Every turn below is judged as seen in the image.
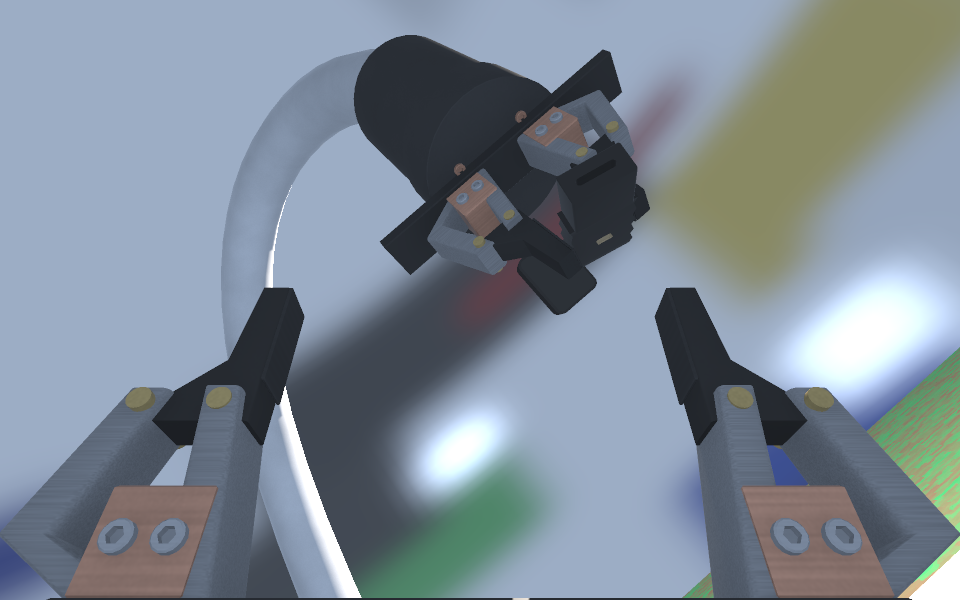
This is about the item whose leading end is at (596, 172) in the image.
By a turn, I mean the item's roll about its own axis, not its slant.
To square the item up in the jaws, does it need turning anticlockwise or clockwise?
anticlockwise
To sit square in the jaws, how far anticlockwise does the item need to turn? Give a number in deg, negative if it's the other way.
12.9
